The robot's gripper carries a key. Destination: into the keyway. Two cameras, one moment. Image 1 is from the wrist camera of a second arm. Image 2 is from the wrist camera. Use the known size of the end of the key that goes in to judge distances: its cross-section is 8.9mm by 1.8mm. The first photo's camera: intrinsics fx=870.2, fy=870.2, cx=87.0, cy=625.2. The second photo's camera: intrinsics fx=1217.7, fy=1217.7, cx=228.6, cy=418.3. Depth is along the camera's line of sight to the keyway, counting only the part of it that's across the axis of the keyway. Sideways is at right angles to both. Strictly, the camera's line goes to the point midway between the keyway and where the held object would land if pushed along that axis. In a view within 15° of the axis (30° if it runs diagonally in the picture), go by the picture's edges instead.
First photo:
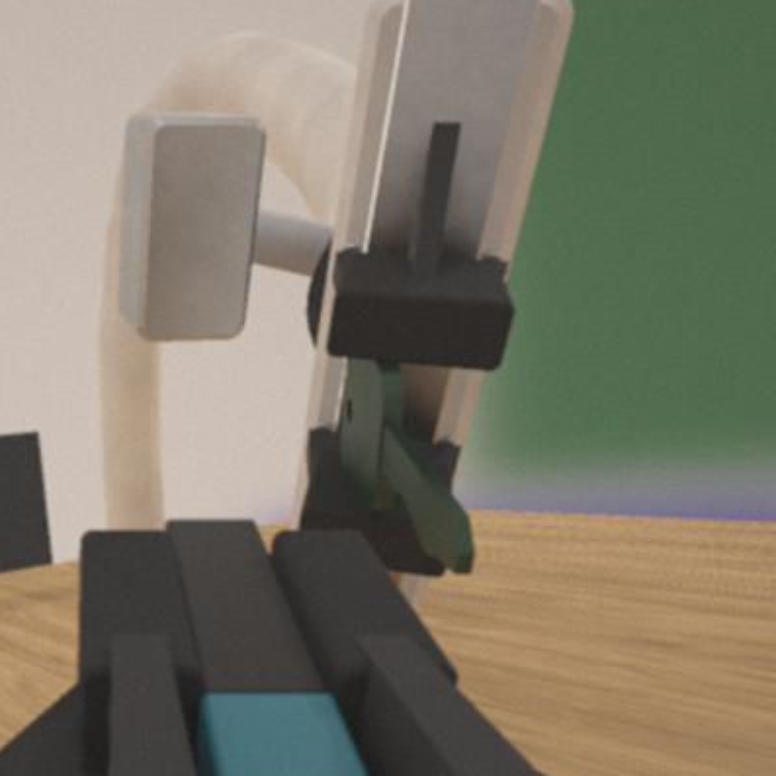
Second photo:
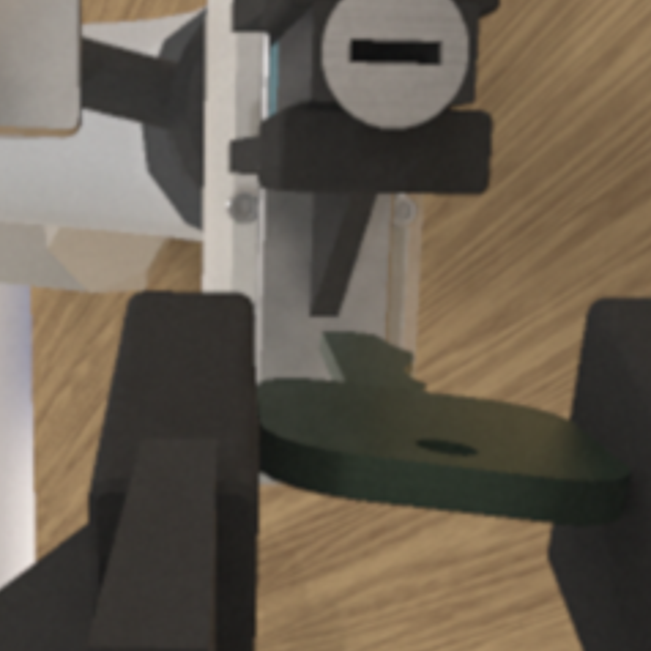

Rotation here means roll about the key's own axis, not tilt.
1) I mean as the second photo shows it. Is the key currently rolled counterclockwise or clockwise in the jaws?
Clockwise

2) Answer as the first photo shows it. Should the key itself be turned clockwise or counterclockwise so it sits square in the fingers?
Clockwise

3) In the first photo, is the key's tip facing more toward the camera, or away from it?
Toward

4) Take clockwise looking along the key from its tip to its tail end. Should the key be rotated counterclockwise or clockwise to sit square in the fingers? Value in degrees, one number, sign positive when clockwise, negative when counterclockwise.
6
